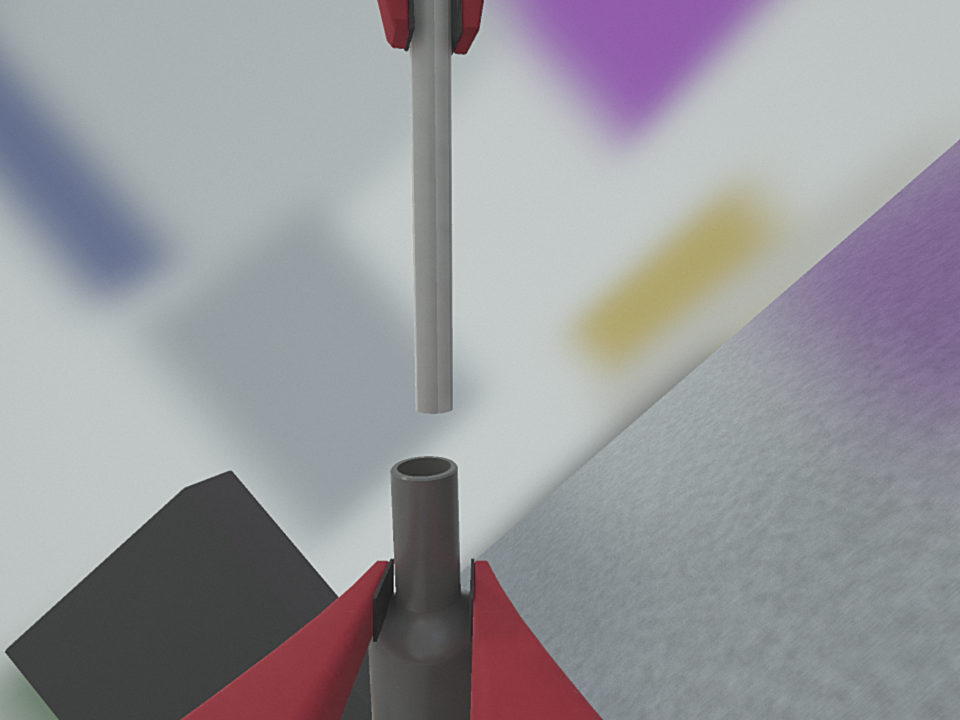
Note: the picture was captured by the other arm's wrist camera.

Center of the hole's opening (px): (424, 466)
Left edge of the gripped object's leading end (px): (415, 409)
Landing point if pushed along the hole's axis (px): (436, 467)
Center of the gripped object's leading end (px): (434, 408)
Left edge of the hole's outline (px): (396, 468)

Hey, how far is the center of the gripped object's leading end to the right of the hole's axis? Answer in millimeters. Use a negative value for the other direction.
2.7

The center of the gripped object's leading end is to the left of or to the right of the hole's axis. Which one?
Right
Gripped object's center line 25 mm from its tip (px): (433, 295)

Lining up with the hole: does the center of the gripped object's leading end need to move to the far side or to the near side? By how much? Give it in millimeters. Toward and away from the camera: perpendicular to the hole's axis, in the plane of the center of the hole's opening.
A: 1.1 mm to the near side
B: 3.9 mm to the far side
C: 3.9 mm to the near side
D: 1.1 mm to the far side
D

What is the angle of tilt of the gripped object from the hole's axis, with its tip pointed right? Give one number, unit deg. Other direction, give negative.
-1

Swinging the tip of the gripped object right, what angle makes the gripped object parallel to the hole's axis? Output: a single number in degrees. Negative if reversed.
1
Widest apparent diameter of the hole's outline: 54 px
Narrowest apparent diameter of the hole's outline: 19 px
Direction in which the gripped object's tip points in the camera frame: [0.00, 0.99, 0.16]

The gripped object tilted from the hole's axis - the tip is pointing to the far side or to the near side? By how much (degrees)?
1 deg to the far side
